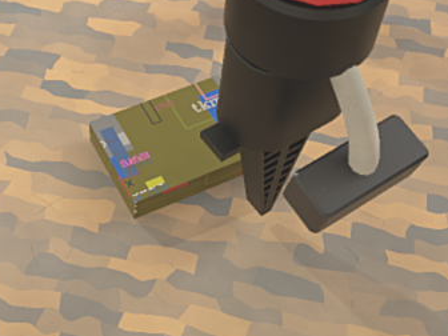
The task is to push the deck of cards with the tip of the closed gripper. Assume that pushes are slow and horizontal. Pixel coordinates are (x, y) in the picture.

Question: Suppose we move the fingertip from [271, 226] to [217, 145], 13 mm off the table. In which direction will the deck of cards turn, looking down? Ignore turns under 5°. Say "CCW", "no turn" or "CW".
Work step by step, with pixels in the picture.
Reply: In the picture, it goes mostly up.
The center of mass is at [178, 143].
The push's line passes right of the center of mass.
Pushing up, right of the center of mass, turns it counterclockwise.
Answer: CCW
